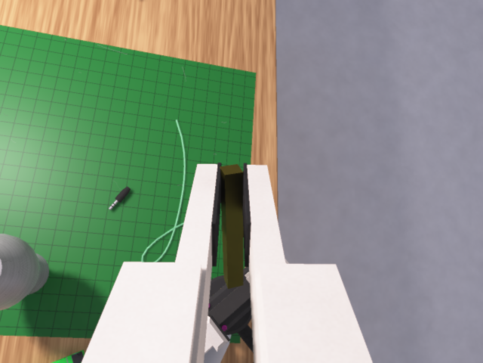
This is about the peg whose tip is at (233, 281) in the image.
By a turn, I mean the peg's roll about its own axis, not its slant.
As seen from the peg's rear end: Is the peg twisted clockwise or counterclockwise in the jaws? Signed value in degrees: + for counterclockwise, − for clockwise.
+17

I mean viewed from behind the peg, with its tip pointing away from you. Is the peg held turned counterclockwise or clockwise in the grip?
counterclockwise

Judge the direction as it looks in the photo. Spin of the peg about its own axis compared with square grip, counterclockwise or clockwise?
counterclockwise
